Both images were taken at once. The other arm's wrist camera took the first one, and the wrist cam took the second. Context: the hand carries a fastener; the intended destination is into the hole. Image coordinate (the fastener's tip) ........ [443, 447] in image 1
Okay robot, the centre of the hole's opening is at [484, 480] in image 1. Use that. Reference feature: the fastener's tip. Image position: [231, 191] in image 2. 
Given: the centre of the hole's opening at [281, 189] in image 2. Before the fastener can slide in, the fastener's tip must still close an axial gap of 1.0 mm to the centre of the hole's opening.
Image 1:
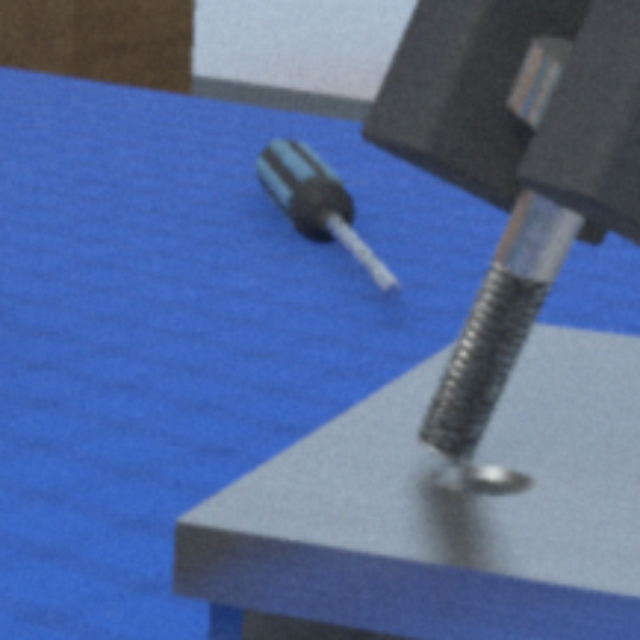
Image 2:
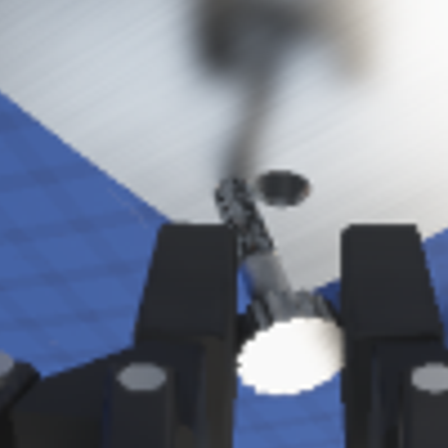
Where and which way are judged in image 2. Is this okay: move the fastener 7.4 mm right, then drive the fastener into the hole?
No. Tilt the fastener's rear end 15° left and 13° away from the camera, pivoting on its tip. Then make that move, and push it straight in.
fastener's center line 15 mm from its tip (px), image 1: [511, 297]
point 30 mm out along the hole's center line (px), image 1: [516, 131]
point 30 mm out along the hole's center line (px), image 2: [280, 355]
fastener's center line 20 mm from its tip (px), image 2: [263, 277]
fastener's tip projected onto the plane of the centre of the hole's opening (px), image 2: [232, 186]
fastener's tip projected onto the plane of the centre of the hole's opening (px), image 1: [442, 458]
